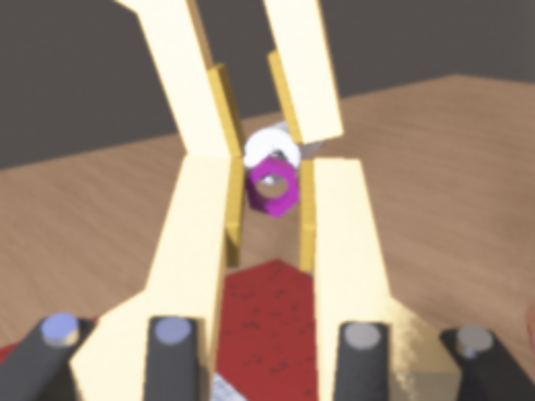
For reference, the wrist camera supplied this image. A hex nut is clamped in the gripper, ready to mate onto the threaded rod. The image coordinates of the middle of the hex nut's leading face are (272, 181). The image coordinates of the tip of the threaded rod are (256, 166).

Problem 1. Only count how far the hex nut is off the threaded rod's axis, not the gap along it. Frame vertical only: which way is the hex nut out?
Toward the bottom
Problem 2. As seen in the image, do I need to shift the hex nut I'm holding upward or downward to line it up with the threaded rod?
upward
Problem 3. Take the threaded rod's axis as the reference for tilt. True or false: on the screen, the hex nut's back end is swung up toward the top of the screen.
False
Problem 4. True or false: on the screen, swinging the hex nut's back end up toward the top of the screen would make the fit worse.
False
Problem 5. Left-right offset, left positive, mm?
-3.3 mm
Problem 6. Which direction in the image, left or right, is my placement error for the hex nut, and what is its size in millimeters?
Right, 3.3 mm
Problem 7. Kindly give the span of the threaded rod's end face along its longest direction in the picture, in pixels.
30 px
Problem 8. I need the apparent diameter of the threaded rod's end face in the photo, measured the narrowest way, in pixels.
29 px
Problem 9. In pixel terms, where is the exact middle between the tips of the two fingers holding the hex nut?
(272, 179)
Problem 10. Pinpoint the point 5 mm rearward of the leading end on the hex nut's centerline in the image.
(271, 190)
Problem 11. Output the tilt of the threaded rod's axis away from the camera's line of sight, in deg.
11 degrees
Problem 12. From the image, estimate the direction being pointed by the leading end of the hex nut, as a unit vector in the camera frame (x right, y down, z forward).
[0.00, -0.25, 0.97]
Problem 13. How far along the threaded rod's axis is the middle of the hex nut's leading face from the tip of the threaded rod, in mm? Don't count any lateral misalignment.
Can't tell exactly when looking along the axis: probably 0 to 7 mm. A side view would settle it.
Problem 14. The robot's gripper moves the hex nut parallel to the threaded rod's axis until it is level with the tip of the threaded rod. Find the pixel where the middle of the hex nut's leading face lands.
(273, 180)
